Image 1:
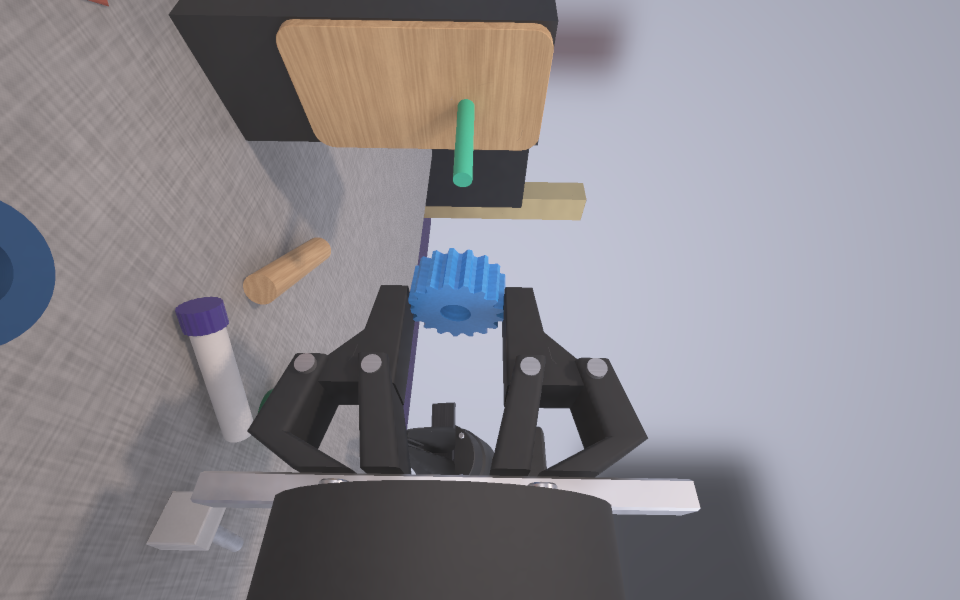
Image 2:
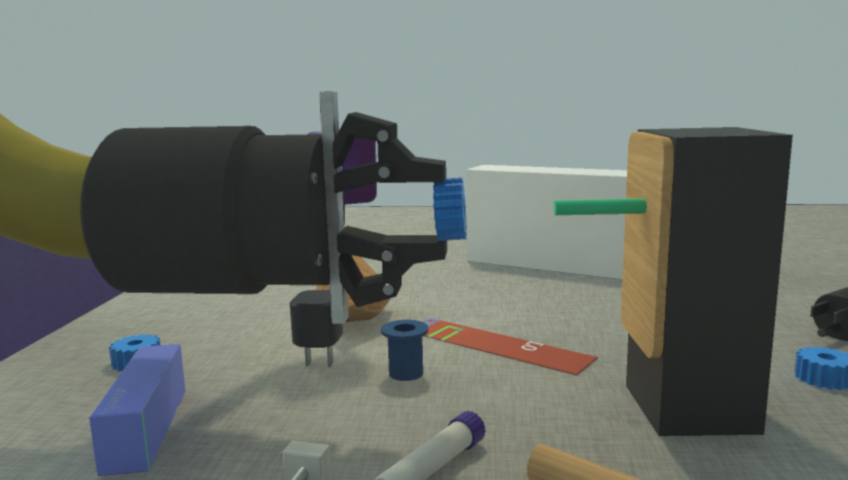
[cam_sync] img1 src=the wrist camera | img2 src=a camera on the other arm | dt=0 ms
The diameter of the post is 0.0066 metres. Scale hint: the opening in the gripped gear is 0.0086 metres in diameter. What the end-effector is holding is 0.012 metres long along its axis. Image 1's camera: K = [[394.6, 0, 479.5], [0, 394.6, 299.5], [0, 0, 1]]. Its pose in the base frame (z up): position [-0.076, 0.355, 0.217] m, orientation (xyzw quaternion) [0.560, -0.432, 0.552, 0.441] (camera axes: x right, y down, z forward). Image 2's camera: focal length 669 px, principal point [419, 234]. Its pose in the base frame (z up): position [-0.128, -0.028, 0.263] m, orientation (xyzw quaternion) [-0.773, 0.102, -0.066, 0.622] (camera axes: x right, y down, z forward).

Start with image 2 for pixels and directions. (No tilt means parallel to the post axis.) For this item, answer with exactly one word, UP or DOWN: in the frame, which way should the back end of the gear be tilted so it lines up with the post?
UP
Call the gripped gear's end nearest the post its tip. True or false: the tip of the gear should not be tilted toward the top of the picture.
True
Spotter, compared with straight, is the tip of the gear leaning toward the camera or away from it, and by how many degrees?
Toward the camera, 6°
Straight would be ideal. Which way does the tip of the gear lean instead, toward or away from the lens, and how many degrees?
Toward the lens, 6°
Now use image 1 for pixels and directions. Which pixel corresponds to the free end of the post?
[462, 180]
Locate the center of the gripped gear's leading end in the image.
[460, 278]
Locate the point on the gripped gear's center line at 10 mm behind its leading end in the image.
[456, 307]
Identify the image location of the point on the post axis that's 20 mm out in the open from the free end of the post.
[460, 226]
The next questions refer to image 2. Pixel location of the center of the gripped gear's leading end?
[464, 208]
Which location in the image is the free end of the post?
[554, 207]
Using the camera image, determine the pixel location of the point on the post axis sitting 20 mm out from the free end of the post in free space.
[508, 208]
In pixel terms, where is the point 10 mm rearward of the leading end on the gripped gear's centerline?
[441, 210]
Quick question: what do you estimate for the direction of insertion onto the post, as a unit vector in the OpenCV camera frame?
[1.00, -0.02, -0.02]
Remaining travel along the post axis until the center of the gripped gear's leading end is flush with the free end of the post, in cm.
3.9 cm
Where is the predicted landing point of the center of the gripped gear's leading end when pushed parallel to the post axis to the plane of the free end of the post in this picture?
[554, 206]
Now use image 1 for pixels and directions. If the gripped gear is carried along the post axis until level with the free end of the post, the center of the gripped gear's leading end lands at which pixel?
[464, 181]
